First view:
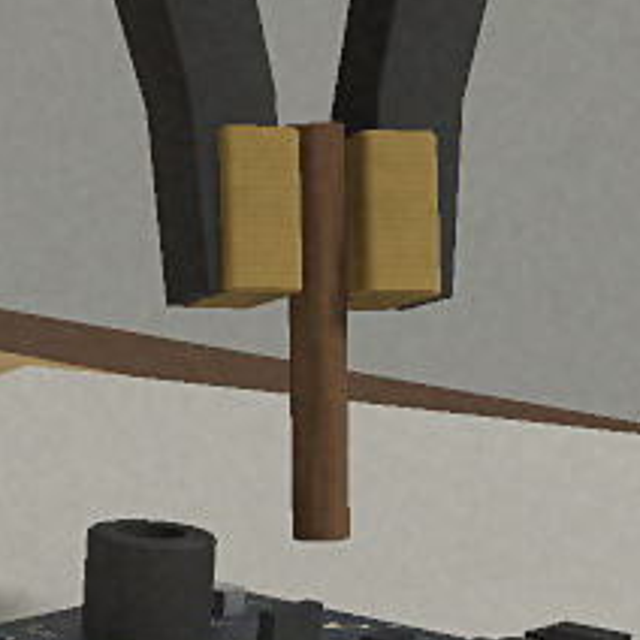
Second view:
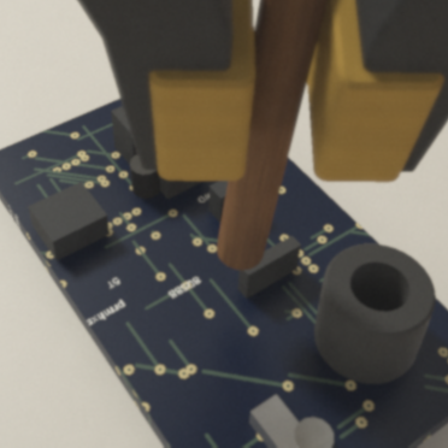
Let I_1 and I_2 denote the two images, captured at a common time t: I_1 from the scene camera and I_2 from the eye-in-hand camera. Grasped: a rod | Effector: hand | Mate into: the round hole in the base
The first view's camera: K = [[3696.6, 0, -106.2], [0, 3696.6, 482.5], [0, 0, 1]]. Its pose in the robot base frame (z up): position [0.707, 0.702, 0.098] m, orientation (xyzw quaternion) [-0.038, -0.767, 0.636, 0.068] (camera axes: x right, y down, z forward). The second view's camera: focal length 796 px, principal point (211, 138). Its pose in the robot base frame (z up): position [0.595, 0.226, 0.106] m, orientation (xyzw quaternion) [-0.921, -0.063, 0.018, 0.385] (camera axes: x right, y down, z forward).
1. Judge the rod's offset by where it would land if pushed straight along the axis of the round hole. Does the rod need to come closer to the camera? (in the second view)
Yes.
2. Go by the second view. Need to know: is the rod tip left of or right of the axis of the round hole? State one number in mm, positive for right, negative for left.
-20
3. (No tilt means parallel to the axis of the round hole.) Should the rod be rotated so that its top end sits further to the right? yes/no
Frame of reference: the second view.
no
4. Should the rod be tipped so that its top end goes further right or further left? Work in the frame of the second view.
left
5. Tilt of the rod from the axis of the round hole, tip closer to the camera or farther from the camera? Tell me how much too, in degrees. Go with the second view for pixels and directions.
2° farther
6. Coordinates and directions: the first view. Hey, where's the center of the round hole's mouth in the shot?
(152, 531)
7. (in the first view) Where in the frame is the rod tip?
(321, 537)
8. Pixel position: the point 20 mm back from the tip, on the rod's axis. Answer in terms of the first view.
(318, 366)
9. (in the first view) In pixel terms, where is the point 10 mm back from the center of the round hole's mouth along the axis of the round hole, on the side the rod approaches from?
(158, 446)
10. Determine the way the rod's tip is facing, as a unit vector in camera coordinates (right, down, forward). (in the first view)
[0.03, 0.99, 0.16]
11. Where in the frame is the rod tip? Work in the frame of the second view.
(240, 250)
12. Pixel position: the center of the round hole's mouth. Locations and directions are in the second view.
(379, 286)
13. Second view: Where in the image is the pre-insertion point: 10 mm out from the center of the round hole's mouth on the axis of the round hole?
(392, 240)
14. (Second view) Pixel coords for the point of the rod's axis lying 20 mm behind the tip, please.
(260, 156)
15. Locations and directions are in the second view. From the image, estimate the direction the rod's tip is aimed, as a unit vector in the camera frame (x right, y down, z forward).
[-0.09, 0.67, 0.73]
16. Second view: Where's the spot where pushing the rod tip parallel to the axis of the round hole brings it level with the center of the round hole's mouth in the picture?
(240, 252)
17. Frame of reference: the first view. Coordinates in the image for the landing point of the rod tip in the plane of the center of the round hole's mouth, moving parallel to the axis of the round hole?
(320, 541)
